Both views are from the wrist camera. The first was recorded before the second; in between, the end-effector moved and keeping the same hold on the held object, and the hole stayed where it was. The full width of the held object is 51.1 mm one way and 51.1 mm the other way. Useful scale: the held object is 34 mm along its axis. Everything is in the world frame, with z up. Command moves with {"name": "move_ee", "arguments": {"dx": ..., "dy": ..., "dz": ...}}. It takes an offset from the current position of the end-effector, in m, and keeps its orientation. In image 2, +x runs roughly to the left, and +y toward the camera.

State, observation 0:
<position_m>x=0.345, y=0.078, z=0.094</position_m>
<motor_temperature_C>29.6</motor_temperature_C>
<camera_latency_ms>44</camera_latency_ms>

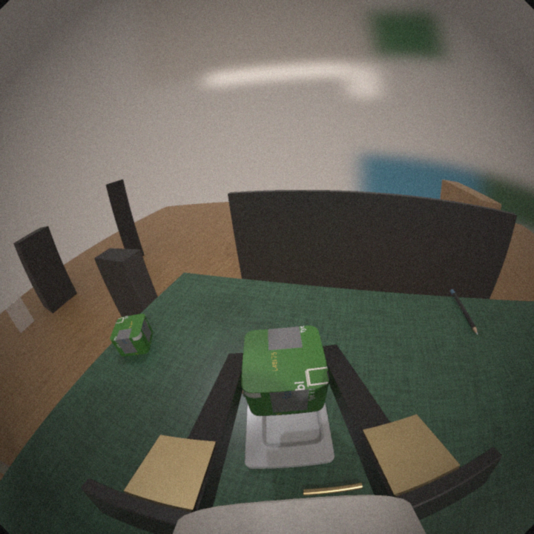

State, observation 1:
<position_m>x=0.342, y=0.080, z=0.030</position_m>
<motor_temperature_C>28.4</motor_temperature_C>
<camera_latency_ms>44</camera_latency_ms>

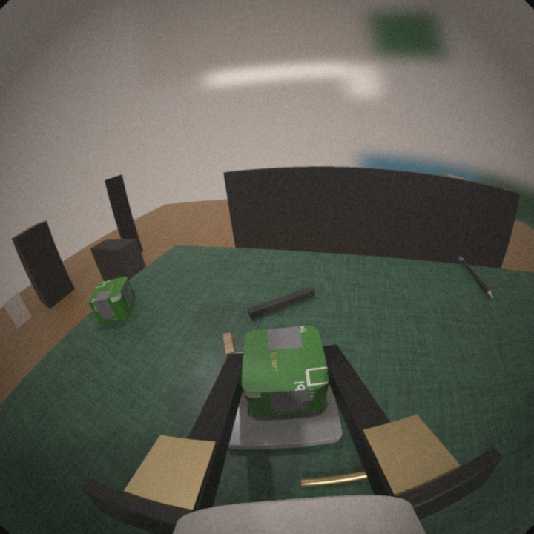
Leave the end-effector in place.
{"name": "move_ee", "arguments": {"dx": 0.000, "dy": 0.000, "dz": 0.000}}
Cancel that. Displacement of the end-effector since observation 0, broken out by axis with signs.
x=-0.003, y=0.002, z=-0.064
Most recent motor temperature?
28.4 C
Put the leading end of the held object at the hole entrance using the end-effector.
{"name": "move_ee", "arguments": {"dx": 0.000, "dy": 0.000, "dz": -0.003}}
